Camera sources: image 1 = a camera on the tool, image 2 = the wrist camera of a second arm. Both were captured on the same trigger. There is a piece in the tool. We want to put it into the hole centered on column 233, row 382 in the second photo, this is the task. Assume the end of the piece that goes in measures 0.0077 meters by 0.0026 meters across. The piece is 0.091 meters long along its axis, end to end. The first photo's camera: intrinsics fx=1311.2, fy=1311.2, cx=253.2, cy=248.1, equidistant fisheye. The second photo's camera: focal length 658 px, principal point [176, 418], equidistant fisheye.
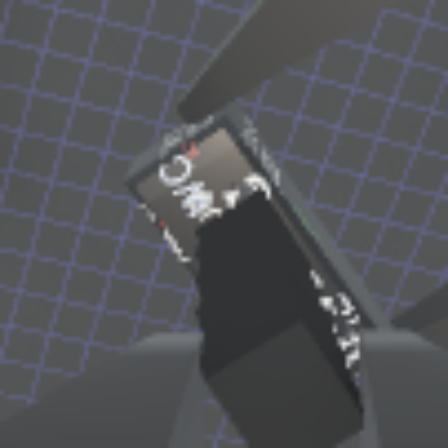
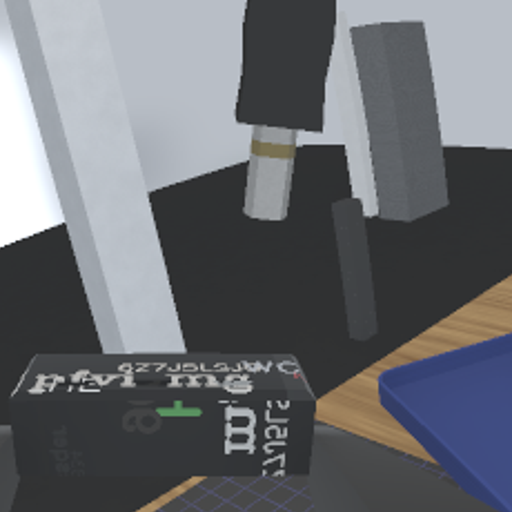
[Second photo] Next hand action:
Tilt the piece's tail end 5° left and 8° to the far side, pivoting on its leading end. Twist it 2° counterclockwise, as seen from its tail end. Shift the piece 5.0 mm left and 3.4 mm to the far side. Then push it straight in.

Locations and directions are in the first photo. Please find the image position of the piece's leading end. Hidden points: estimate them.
[248, 225]

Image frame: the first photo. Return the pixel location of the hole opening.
[251, 198]

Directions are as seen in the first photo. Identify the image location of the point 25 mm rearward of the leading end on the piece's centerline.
[255, 257]

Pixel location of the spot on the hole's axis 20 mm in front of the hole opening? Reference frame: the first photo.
[247, 232]

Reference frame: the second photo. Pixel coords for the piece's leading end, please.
[265, 217]

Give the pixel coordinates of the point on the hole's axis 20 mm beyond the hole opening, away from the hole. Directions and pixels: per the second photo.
[236, 284]

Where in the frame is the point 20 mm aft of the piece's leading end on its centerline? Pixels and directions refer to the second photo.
[278, 107]

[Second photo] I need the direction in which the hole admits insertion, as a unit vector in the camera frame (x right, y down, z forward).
[0.00, 0.90, 0.43]

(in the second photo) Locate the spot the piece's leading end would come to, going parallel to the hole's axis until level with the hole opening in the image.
[258, 390]

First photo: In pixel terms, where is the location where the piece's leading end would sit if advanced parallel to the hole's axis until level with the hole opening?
[254, 168]
